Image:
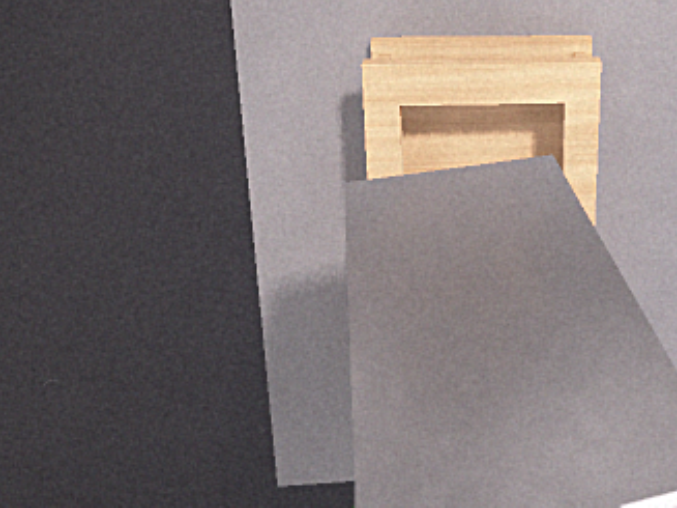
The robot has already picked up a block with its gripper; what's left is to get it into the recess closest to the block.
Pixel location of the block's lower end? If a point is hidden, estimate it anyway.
(456, 256)

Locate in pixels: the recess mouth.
(483, 178)

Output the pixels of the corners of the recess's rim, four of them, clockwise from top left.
(399, 105), (565, 102), (561, 245), (404, 251)

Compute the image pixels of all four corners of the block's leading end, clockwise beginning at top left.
(348, 183), (548, 156), (550, 320), (364, 356)

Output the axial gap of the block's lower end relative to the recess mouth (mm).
46

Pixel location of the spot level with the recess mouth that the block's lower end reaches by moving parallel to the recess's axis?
(461, 150)

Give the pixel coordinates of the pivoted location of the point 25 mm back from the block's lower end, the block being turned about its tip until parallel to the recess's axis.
(452, 342)

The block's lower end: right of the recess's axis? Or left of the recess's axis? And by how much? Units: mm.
6 mm left

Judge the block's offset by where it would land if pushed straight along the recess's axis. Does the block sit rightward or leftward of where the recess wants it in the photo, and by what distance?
Leftward, 6 mm

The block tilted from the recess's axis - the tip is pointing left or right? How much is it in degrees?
10 degrees left

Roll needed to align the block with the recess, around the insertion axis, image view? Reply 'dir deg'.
cw 2

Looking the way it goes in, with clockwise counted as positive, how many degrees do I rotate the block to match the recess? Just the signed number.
+2

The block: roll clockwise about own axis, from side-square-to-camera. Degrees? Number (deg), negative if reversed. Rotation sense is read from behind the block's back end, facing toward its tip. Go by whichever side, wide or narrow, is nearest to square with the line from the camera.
10

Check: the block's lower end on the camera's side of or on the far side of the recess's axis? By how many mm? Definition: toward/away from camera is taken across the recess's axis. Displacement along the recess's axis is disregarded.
8 mm to the camera's side

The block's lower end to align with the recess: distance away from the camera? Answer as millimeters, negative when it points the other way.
8
